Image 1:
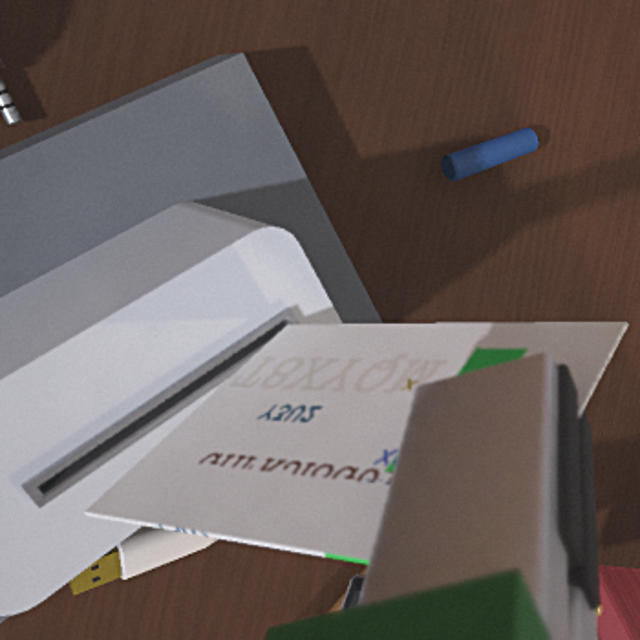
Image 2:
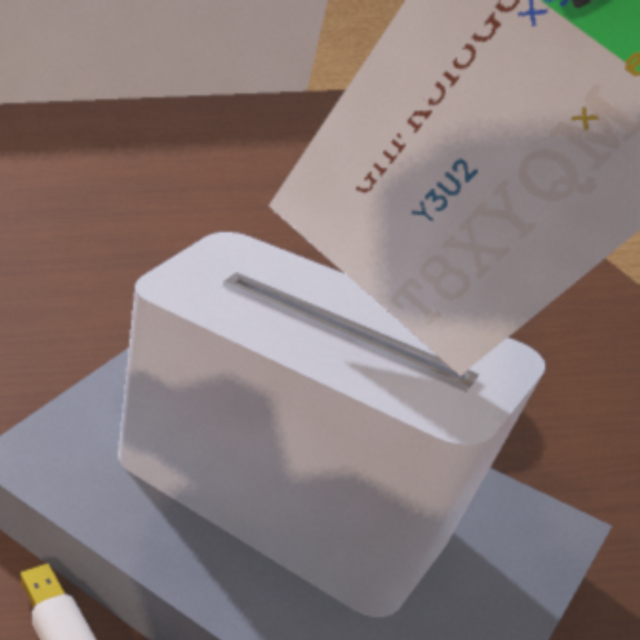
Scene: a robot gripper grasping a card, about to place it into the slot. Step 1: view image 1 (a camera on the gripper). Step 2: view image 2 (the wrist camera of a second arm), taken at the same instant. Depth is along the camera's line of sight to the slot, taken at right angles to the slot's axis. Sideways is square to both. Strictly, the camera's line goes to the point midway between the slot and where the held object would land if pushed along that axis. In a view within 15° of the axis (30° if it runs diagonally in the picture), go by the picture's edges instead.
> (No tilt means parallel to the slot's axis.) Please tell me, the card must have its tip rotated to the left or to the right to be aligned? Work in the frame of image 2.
To the right.
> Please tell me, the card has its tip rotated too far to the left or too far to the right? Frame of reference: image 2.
Too far to the left.
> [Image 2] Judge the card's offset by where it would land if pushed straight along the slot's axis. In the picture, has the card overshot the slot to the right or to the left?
It has overshot to the right.
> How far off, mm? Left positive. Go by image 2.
-1.6 mm
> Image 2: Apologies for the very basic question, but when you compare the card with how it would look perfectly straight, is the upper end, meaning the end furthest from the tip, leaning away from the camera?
No
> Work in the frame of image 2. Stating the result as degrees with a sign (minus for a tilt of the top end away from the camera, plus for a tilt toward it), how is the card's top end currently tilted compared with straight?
+8°
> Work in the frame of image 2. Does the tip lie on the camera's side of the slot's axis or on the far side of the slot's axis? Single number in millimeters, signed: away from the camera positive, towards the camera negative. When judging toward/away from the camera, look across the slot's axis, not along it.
-0.4
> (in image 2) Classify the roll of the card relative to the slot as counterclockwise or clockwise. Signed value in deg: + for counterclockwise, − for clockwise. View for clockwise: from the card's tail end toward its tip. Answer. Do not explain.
-1
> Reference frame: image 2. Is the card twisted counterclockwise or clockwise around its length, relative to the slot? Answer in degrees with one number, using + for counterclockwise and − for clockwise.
-1
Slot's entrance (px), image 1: (176, 399)
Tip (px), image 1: (199, 407)
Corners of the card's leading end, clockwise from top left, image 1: (90, 505), (283, 328), (284, 331), (92, 509)
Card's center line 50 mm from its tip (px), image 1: (390, 419)
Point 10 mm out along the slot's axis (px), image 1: (192, 413)
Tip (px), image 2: (361, 287)
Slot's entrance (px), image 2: (341, 323)
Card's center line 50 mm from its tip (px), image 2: (549, 78)
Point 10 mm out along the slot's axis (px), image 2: (354, 284)
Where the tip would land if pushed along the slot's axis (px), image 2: (348, 326)
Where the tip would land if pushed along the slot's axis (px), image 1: (183, 394)
